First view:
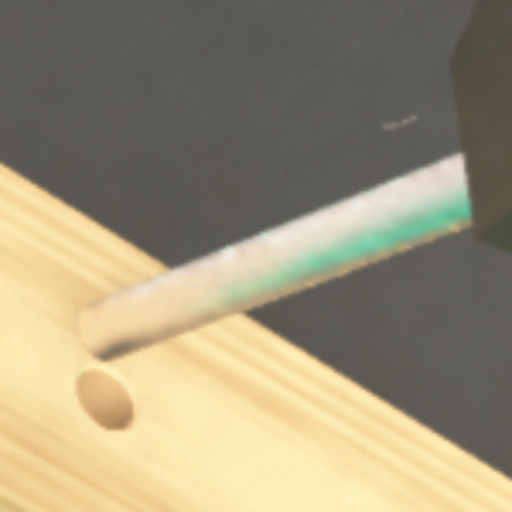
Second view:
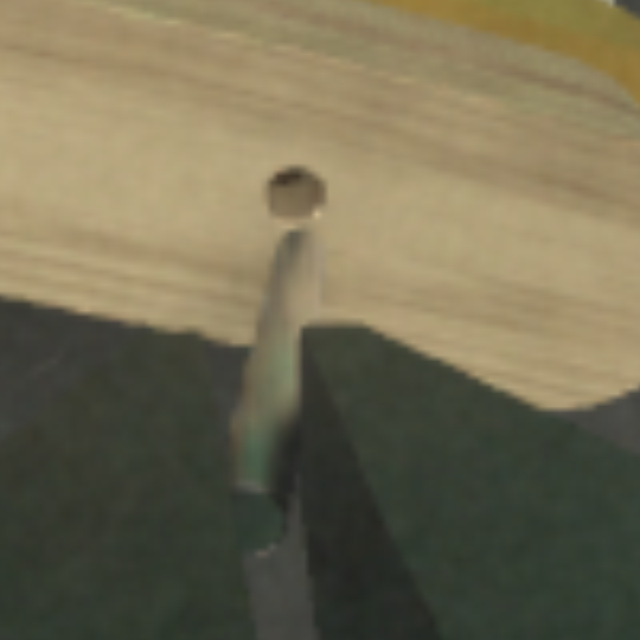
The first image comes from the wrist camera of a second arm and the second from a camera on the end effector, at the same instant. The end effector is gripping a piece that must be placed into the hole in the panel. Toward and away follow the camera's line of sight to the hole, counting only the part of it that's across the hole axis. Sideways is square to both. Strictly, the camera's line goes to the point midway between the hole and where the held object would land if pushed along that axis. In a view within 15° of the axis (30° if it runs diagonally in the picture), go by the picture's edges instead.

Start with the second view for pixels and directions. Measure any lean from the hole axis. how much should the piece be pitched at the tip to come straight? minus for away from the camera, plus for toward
+14°
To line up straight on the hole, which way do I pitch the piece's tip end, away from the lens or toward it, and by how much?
Toward the lens, 14°
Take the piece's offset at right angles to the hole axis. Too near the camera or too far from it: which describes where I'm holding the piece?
Too far from it.
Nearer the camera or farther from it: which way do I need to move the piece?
Nearer the camera.
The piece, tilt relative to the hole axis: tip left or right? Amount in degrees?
7 degrees right
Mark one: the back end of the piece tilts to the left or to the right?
left
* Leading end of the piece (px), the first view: x=98, y=333
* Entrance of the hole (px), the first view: x=107, y=397
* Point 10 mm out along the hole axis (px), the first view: x=194, y=323
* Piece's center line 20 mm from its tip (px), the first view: x=321, y=246
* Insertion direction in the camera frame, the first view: [-0.56, 0.43, 0.71]
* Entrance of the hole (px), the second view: x=293, y=197
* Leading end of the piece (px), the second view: x=302, y=251
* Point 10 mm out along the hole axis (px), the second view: x=309, y=256
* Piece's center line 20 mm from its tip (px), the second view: x=285, y=336
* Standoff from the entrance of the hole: 0.7 mm
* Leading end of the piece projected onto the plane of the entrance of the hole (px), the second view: x=301, y=248
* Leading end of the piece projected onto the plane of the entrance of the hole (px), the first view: x=93, y=338
